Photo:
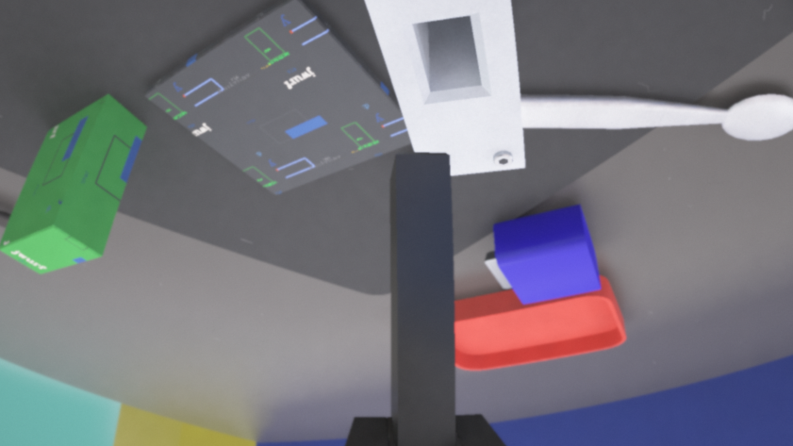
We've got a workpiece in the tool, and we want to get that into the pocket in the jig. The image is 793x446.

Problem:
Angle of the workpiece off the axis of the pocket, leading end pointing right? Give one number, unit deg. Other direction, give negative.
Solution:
-1

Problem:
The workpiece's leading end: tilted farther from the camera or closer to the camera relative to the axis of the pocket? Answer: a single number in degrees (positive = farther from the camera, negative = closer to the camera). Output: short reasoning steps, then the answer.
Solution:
If it were straight, the workpiece would be seen about 52° from end-on
It's seen about 73° from end-on
Its rear end leans 73 - 52 = 21° farther from the camera, so its leading end points closer to the camera
So: -21

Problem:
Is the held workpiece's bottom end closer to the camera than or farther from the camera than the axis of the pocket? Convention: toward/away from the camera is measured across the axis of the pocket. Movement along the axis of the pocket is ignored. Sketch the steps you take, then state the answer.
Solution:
Leading end at (417, 165), pocket at (449, 61)
Gap along the axis ≈ 19.6 mm
Pushed straight in, it lands at (417, 95)
Its miss has a component of 33.3 px farther from the camera
Scale that way ≈ 3.35 px/mm
Offset = 33.3 / 3.35 = 9.9 mm
So: farther

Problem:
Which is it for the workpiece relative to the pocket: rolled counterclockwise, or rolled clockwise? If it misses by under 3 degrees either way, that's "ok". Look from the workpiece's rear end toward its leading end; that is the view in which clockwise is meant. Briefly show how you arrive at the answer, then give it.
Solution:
Across its leading end, its midline runs from (396, 165) to (438, 165)
Matched to the pocket, that would run from (396, 167) to (438, 163)
So it's rolled about 17° clockwise
So: clockwise

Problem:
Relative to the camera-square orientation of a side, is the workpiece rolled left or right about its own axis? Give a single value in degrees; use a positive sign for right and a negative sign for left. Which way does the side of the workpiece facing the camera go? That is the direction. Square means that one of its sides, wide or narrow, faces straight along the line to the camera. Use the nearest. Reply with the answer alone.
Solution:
+7
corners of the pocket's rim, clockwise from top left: (412, 29), (470, 20), (482, 91), (430, 97)
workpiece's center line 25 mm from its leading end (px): (419, 291)
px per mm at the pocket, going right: 4.8
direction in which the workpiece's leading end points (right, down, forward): [0.00, -0.97, 0.24]
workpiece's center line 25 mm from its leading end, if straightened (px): (416, 278)
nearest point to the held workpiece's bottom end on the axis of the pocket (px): (453, 131)
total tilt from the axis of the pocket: 20 degrees
